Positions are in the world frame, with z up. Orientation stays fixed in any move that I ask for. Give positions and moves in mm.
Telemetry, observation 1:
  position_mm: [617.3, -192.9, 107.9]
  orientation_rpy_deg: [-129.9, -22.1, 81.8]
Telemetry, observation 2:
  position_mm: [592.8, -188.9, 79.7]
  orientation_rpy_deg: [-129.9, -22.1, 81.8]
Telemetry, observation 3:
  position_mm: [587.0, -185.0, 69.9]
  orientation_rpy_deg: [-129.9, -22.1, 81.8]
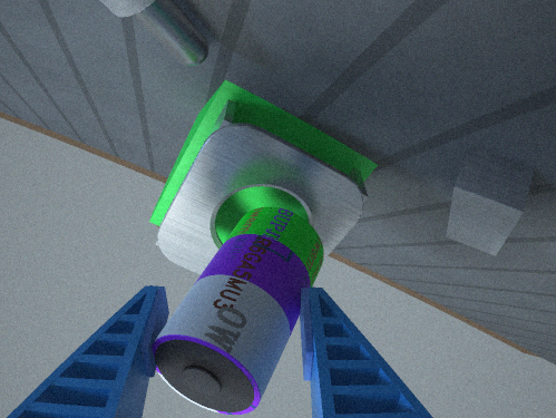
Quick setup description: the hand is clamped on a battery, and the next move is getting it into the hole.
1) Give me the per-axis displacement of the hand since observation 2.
[-5.8, 3.9, -9.8]
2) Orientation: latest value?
[-129.9, -22.1, 81.8]
